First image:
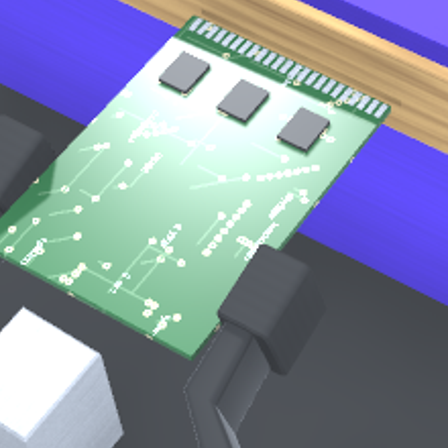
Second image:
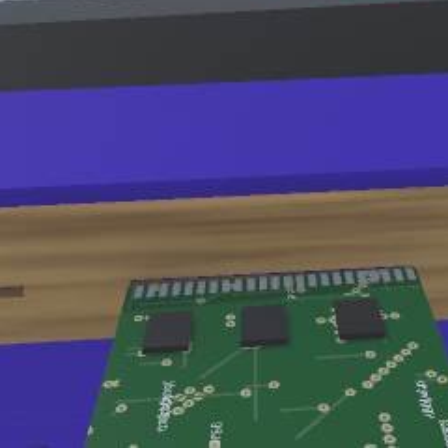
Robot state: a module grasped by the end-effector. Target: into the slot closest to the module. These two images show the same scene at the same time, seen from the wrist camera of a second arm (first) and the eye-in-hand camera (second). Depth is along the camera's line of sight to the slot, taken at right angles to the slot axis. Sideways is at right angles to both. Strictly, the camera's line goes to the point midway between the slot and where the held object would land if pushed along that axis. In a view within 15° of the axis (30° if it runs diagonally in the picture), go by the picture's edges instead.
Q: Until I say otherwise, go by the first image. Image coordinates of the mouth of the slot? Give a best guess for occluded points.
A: (299, 56)
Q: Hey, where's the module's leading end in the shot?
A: (291, 61)
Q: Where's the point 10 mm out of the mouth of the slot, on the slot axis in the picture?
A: (272, 90)
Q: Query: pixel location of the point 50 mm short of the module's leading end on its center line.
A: (138, 235)
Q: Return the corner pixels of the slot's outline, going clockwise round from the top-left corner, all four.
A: (201, 8), (400, 100), (400, 106), (201, 14)
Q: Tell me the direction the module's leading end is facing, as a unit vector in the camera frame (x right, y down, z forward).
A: [0.50, -0.65, 0.57]
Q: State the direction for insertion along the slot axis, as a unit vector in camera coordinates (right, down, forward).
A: [0.49, -0.68, 0.54]
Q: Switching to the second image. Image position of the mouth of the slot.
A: (272, 278)
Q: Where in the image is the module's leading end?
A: (272, 280)
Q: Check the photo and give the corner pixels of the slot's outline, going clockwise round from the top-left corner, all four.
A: (130, 280), (411, 265), (411, 276), (131, 291)
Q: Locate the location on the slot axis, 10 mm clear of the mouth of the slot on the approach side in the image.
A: (275, 315)
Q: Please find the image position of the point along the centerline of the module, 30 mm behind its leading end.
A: (278, 407)
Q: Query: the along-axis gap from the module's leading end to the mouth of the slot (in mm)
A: 3 mm
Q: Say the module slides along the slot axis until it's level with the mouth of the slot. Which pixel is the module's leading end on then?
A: (271, 270)
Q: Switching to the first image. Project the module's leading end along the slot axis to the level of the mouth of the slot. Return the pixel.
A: (298, 52)
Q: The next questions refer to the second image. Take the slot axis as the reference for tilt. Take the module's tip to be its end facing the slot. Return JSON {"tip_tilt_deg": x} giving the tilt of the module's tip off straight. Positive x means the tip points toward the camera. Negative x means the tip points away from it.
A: {"tip_tilt_deg": -2.6}
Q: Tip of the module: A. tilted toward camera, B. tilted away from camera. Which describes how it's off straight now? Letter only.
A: B
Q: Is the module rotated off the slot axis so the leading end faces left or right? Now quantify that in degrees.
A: Right, 0.9 degrees
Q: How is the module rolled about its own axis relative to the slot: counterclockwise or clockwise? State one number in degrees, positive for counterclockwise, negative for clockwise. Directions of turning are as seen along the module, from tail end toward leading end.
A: +1.4
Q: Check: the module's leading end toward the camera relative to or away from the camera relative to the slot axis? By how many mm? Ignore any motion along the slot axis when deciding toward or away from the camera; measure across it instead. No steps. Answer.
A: Toward, 1 mm
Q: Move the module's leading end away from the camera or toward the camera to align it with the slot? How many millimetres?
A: Away, 1 mm
